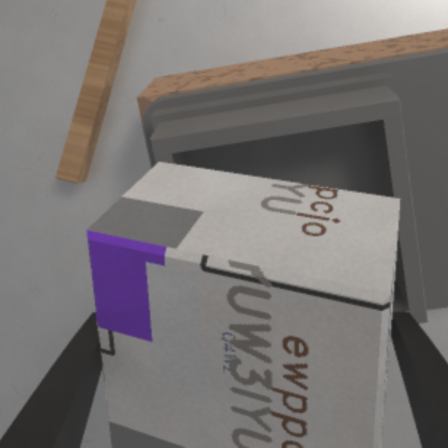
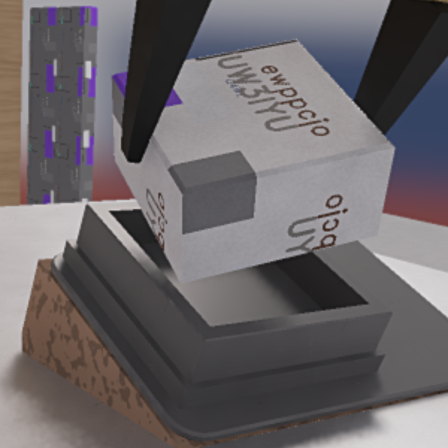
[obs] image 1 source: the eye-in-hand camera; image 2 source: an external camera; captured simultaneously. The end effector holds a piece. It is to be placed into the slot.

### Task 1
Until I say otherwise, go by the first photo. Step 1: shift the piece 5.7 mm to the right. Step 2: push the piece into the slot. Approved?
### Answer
Not yet. Swing the piece's rear end 18 degrees to the right and 4 degrees nearer to the camera, pivoting on its leading end. Twist it 10 degrees anticlockwise, as seen from its rear end. Then make that move, and push it straight in.
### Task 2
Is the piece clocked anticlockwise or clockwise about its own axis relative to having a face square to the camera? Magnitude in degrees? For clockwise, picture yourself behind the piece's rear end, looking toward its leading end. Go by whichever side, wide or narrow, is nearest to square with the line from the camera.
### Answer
anticlockwise, 19 degrees
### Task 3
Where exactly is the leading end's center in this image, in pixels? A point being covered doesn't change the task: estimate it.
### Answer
(272, 281)
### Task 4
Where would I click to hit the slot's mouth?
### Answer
(293, 234)
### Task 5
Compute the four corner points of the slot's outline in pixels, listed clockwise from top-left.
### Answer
(171, 153), (383, 119), (409, 310), (211, 339)
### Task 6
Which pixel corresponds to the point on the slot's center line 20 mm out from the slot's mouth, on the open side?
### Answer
(299, 284)
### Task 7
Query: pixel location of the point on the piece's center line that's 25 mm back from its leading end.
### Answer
(230, 380)
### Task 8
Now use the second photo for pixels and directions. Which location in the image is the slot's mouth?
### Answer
(237, 256)
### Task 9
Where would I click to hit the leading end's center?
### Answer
(239, 199)
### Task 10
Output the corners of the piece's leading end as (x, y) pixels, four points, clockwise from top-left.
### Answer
(119, 164), (286, 129), (371, 236), (183, 282)
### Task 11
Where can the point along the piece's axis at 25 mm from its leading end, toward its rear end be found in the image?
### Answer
(245, 114)
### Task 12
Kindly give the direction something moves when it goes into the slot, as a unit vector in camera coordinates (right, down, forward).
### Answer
[-0.24, 0.82, 0.51]
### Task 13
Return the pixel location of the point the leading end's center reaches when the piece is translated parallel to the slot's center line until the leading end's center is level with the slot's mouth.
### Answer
(219, 258)
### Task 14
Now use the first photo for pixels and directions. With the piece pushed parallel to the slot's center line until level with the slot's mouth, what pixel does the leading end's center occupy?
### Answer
(270, 236)
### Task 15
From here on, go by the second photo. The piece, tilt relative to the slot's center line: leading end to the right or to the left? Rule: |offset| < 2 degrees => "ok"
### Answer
right
